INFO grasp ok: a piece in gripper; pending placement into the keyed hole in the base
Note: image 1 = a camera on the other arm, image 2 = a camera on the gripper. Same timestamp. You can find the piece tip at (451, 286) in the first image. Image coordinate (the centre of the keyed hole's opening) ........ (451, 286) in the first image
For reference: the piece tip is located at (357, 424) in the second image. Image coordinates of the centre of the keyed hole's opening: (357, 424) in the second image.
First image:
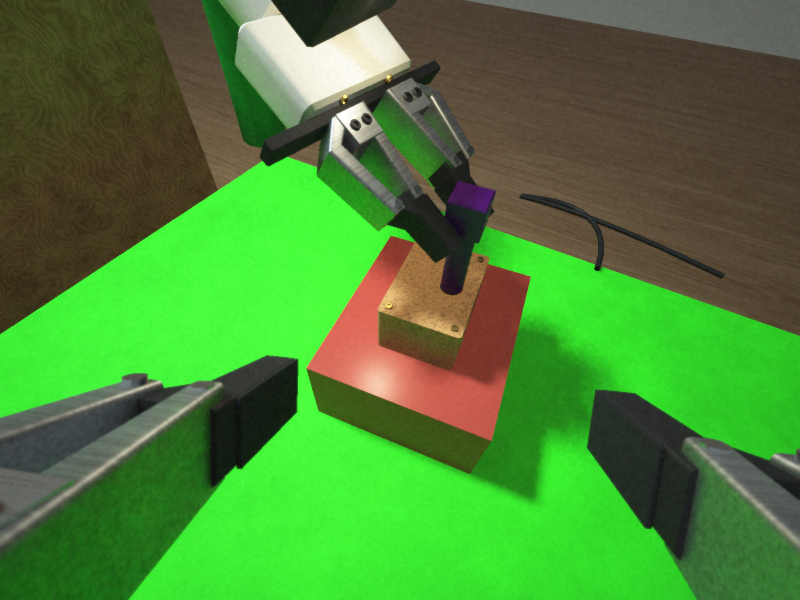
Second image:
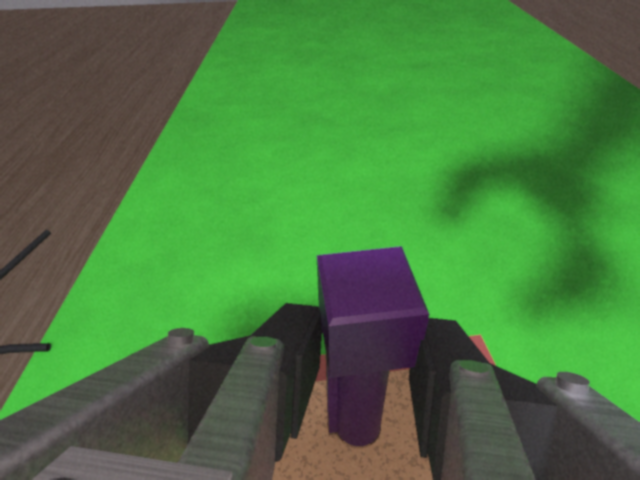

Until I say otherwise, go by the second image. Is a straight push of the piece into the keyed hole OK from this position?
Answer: Yes. It's lined up and straight, so slide it straight in.
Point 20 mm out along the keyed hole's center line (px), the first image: (456, 263)
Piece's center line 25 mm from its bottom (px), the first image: (458, 257)
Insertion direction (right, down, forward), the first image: [-0.04, 0.63, 0.77]
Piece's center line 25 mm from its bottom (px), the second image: (361, 383)
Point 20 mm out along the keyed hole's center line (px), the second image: (359, 392)
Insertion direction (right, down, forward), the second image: [0.03, 0.75, 0.66]
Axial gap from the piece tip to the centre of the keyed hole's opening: 0 mm
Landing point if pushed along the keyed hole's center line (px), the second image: (357, 424)
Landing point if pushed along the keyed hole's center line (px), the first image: (451, 286)
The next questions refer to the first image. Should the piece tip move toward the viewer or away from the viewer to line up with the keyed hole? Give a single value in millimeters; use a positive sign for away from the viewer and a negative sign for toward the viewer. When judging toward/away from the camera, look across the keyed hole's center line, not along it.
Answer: 0
